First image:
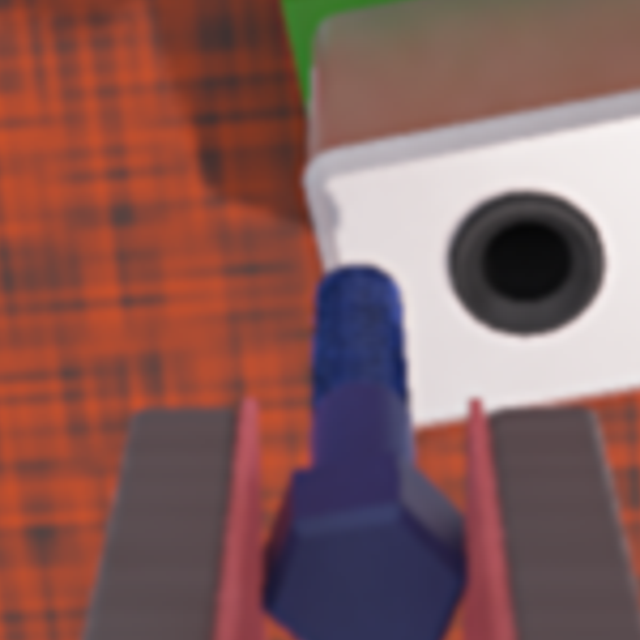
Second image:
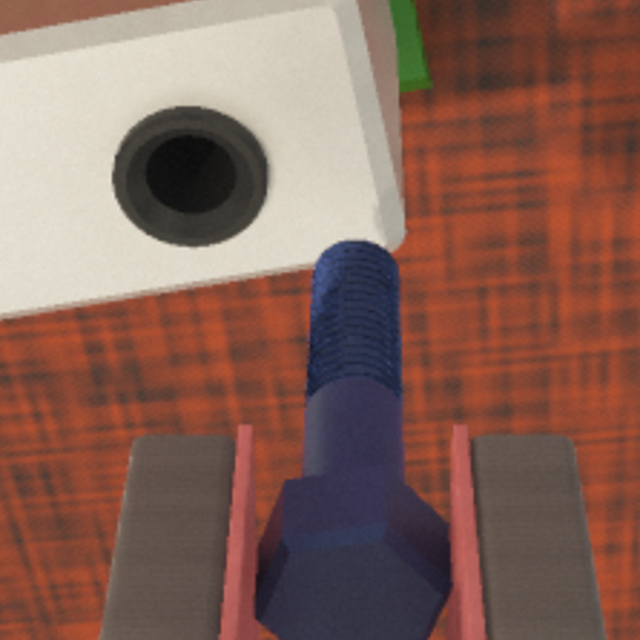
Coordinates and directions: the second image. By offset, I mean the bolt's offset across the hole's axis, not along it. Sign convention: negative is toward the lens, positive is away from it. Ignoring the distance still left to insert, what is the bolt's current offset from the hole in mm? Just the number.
1.3
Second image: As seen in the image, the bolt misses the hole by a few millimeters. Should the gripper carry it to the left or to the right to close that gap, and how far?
To the left, 15.7 mm
